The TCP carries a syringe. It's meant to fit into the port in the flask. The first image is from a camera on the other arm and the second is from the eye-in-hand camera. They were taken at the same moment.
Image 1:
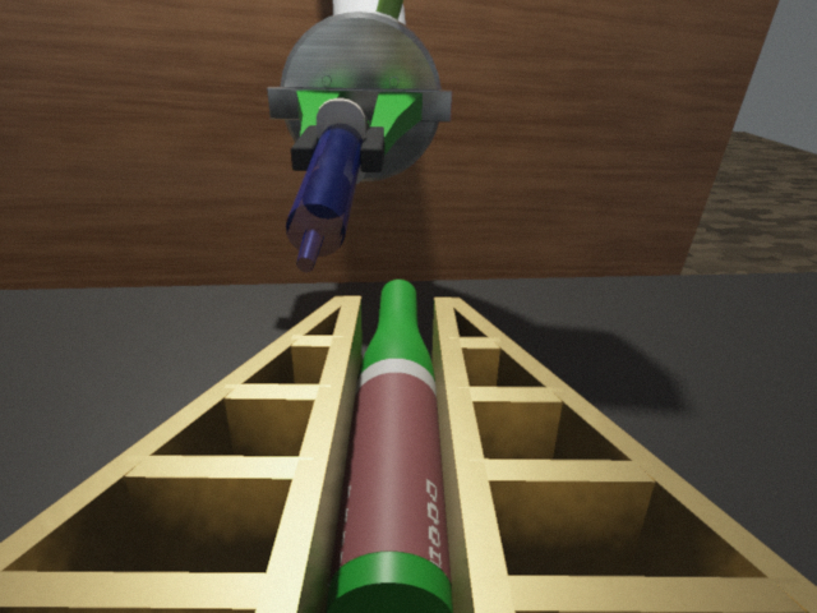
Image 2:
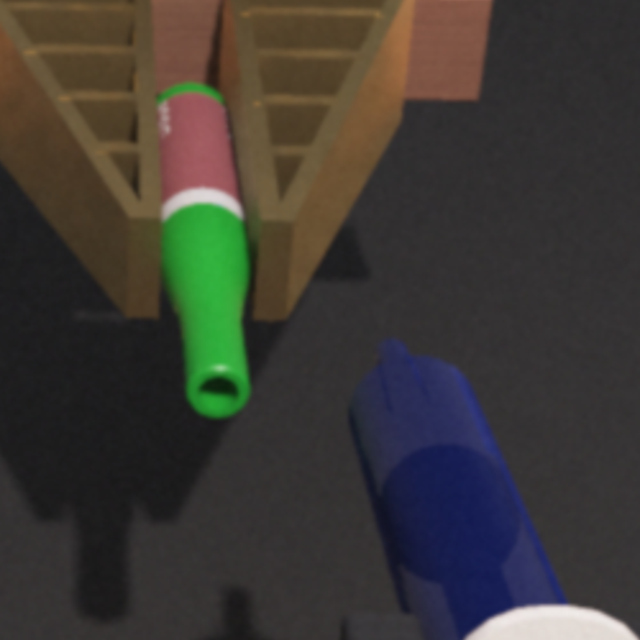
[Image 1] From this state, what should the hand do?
Tilt the syringe's rear end 8 degrees away from the camera, pivoting on its tip. Shift the syringe 2.4 cm right and 0.3 cm away from the camera. Then push it straight in.
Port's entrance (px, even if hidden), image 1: [398, 295]
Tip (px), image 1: [305, 264]
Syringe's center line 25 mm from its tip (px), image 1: [319, 219]
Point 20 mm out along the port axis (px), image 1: [399, 264]
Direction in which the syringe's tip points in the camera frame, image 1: [-0.01, 0.58, -0.82]
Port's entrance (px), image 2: [218, 393]
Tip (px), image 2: [390, 352]
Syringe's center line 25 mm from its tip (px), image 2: [422, 440]
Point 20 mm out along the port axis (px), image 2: [227, 483]
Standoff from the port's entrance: 0.0 cm
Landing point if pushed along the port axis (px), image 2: [390, 351]
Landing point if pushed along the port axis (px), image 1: [304, 265]
